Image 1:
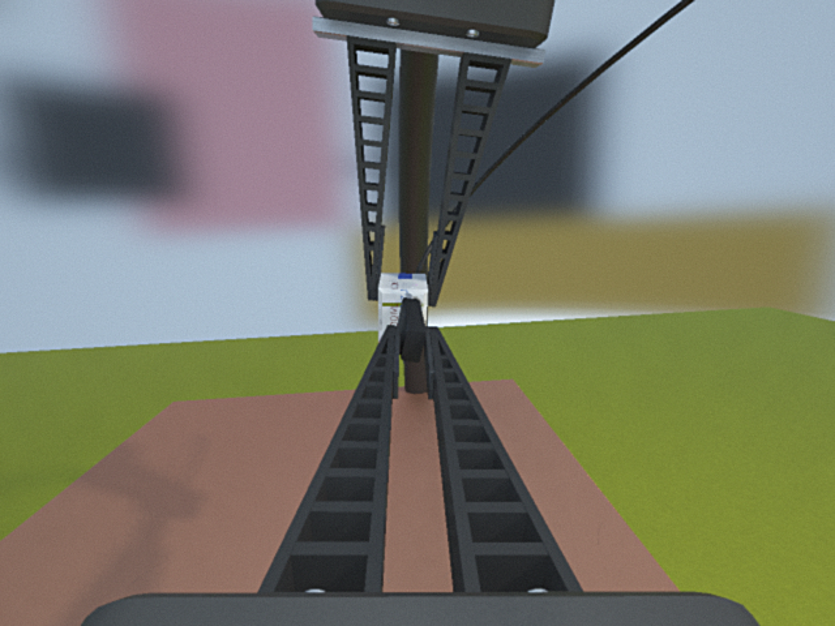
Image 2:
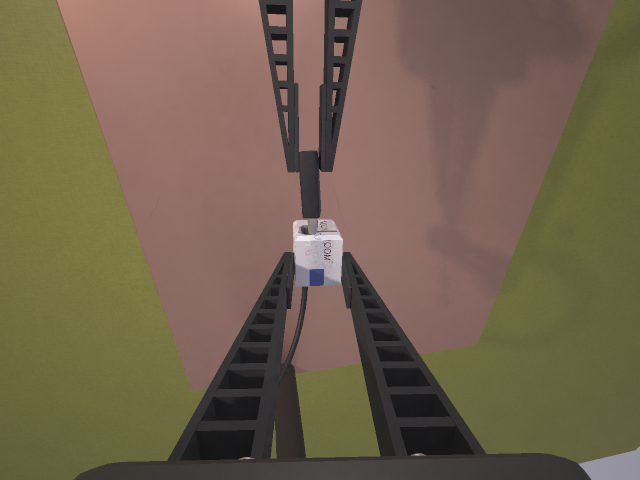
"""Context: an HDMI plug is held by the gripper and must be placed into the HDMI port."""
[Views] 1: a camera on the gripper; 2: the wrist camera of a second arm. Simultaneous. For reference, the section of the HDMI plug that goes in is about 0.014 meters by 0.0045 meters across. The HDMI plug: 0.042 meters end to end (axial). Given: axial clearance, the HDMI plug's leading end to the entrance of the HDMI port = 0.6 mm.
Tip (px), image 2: [313, 230]
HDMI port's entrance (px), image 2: [305, 229]
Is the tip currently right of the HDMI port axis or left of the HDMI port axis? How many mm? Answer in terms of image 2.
Right, 4.5 mm
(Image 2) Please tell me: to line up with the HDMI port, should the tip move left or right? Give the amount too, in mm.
Left, 4.5 mm
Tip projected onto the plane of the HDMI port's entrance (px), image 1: [407, 304]
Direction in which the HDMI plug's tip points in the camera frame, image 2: [0.05, 0.95, 0.31]
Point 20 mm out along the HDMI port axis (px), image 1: [416, 325]
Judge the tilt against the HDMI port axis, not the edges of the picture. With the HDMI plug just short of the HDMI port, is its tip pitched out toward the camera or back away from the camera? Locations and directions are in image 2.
Out toward the camera
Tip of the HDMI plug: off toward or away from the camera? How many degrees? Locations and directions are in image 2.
Toward, 4°
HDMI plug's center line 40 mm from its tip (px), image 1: [413, 343]
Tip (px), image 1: [407, 305]
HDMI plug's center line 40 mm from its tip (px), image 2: [308, 156]
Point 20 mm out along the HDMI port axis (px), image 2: [305, 195]
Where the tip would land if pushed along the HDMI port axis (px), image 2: [313, 231]
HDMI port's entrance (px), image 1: [415, 310]
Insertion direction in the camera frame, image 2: [-0.01, 0.93, 0.37]
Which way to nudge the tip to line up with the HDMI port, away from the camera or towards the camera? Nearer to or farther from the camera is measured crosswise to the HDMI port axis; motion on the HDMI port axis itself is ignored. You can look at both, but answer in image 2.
Away
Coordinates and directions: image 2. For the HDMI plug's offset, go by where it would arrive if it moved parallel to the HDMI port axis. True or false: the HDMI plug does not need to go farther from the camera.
False
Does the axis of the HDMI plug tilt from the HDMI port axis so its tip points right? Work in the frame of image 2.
Yes
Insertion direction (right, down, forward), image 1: [-0.03, -0.38, 0.93]
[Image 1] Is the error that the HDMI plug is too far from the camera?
No
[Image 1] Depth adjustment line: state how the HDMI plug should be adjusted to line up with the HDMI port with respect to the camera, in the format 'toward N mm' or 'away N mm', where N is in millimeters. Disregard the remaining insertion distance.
away 3.5 mm
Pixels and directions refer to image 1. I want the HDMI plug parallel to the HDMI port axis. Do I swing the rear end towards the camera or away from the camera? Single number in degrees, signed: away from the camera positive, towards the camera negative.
-4
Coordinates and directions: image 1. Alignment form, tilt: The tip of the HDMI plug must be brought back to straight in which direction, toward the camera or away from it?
The tip must be brought back 4° away from the camera.
